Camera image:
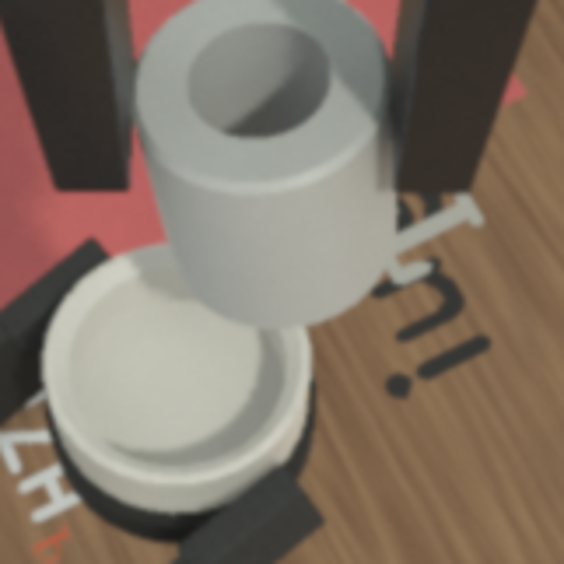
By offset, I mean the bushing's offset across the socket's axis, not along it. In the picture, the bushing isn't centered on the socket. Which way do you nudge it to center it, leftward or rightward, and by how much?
Leftward, 14.8 mm
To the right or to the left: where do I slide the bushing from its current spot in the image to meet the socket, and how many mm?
To the left, 14.8 mm
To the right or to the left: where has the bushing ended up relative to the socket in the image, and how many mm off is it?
To the right, 14.8 mm
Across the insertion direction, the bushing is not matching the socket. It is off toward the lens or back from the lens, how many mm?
Back from the lens, 9.0 mm.
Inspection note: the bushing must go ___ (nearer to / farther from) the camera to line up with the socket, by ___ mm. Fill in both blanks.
Nearer to, 9.0 mm
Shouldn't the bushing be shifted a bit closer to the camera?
Yes
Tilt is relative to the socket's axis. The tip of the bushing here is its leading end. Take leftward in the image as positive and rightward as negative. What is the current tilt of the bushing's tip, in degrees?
-5.7°
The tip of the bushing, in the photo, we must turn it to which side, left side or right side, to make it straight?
left
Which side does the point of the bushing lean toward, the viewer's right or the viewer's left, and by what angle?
The viewer's right, 5.7°
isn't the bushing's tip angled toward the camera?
yes
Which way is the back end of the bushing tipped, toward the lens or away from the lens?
Away from the lens
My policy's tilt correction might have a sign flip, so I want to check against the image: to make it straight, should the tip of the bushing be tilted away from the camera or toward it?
The tip should be tilted away from the camera.
